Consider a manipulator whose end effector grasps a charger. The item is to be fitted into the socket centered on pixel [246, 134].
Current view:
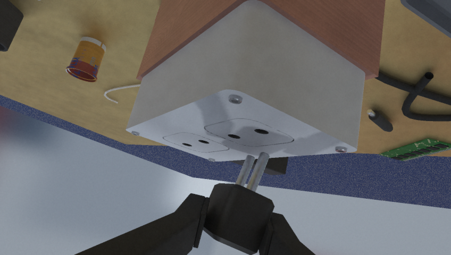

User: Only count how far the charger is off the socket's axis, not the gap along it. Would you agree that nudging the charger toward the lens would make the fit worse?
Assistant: No
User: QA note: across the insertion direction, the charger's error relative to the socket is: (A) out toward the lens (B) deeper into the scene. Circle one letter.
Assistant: B
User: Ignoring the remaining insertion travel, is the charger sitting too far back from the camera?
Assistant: Yes.
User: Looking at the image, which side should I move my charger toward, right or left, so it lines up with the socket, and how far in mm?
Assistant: Left, 7 mm
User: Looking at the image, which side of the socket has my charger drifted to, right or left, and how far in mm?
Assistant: Right, 7 mm
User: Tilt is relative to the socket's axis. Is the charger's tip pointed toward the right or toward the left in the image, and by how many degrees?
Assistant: Toward the right, 11°
